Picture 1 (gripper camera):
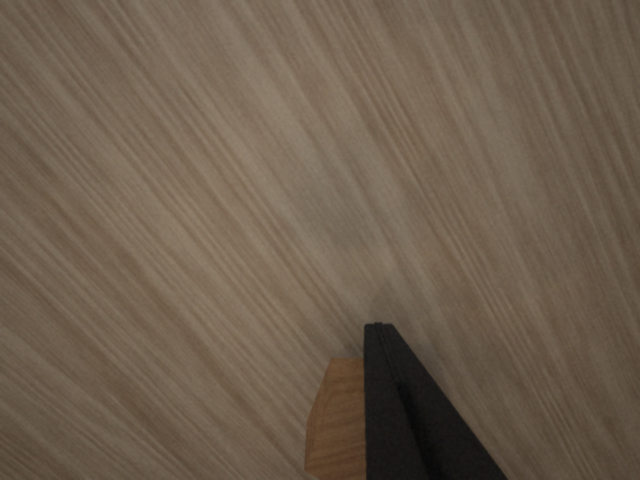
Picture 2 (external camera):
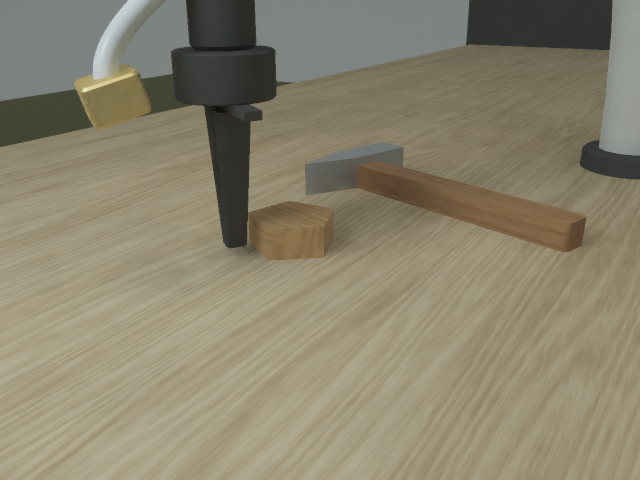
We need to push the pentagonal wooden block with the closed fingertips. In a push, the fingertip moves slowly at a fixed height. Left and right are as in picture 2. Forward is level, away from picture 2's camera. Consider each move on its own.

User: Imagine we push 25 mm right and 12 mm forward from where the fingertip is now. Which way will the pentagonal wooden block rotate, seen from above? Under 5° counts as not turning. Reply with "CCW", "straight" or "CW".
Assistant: straight

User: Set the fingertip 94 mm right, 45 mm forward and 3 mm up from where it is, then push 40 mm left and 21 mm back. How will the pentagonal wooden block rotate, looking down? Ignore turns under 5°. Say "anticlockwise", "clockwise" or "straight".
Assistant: straight

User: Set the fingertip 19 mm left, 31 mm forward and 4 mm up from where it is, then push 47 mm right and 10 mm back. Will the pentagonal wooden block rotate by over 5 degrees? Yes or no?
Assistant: No

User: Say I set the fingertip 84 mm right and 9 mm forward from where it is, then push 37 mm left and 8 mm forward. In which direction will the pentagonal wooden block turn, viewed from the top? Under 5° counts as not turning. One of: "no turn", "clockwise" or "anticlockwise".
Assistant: no turn

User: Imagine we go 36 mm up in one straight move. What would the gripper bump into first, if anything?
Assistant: Nothing

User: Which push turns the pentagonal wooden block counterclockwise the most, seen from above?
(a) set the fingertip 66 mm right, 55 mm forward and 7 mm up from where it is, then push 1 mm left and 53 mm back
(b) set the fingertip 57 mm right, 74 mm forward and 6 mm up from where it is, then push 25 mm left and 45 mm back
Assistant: (b)
